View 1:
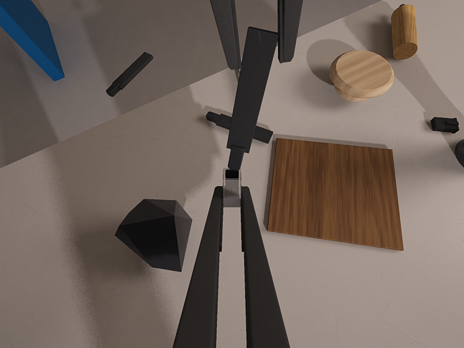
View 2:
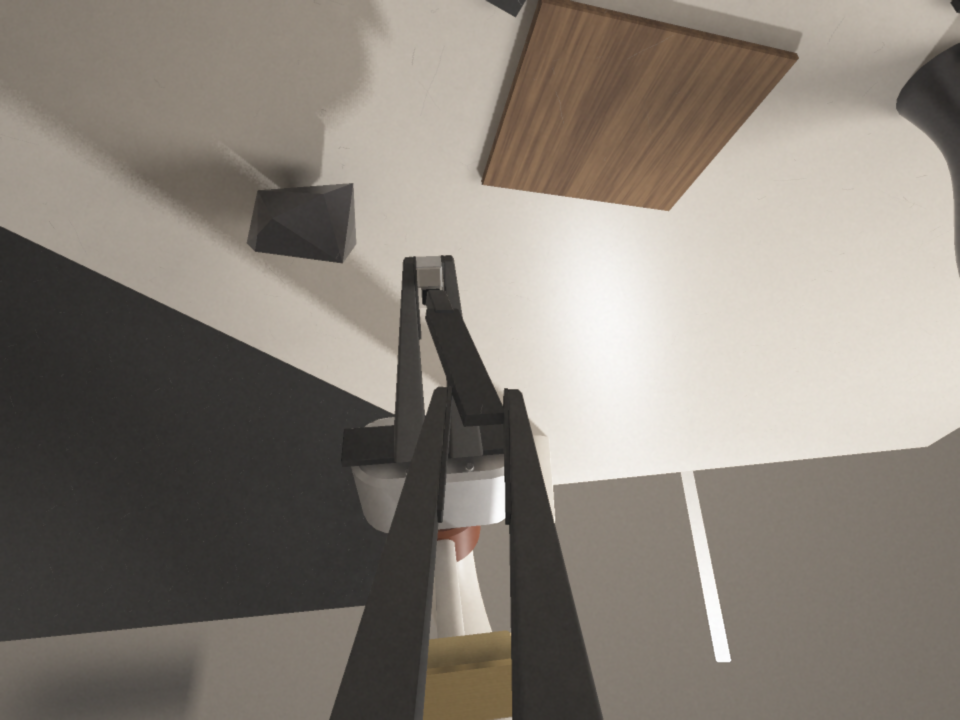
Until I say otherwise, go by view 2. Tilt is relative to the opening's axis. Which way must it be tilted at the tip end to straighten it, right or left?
right

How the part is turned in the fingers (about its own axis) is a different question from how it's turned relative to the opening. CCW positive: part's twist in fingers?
-10°

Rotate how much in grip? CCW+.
+10°

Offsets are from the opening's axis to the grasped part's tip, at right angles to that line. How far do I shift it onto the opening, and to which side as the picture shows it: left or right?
1 mm to the left

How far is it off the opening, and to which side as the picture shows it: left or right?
1 mm to the right

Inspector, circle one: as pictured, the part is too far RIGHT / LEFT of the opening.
Right

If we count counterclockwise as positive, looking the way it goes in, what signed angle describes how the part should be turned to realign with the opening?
10°

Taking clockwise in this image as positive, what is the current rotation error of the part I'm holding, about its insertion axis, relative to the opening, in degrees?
+10°

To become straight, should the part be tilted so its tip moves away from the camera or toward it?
It should be tilted so its tip moves toward the camera.

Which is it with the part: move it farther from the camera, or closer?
Move it farther from the camera, 2 mm.
